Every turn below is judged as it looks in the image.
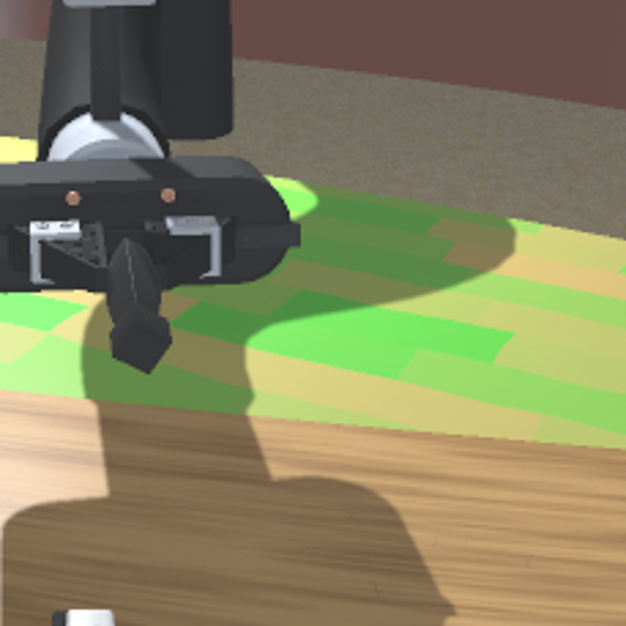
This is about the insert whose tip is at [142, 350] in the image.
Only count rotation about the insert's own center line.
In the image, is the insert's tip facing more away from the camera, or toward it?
Toward
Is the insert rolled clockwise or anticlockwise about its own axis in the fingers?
Clockwise
